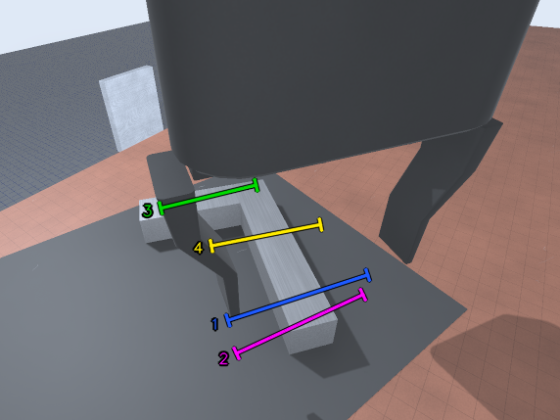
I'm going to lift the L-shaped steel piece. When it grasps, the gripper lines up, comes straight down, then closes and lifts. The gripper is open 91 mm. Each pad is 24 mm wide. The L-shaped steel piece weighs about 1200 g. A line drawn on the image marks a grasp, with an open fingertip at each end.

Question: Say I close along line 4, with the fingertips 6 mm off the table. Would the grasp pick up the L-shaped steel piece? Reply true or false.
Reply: true
